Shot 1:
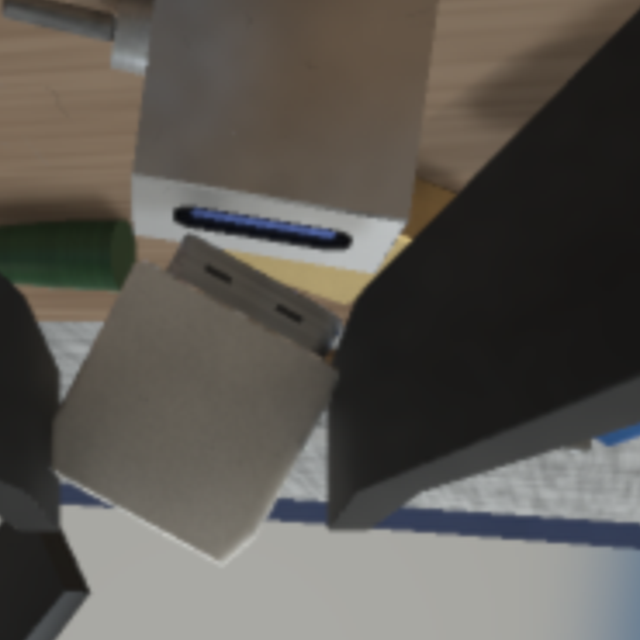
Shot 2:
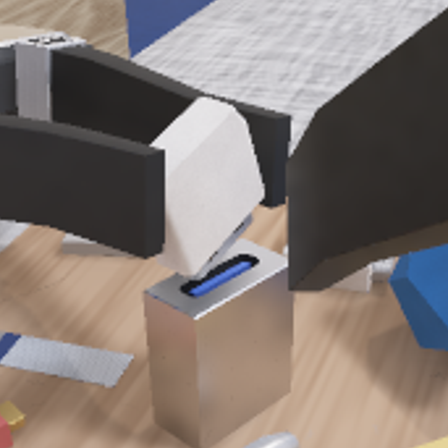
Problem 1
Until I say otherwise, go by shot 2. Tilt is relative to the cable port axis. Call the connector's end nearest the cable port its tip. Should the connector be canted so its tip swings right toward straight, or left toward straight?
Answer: Left
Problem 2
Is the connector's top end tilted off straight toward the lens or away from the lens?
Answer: Toward the lens, 18 degrees.
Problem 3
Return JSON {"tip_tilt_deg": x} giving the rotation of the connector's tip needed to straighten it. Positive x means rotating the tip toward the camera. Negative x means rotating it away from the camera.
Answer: {"tip_tilt_deg": 18}
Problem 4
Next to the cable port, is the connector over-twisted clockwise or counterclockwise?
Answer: counterclockwise
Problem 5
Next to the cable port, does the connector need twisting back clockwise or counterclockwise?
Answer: clockwise
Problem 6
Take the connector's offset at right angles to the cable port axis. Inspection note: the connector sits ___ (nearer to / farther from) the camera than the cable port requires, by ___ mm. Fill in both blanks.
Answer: Farther from, 1.9 mm
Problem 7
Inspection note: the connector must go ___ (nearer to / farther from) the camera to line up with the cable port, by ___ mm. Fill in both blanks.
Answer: Nearer to, 1.9 mm
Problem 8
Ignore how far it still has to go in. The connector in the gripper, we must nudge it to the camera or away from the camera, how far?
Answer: To the camera, 1.9 mm.
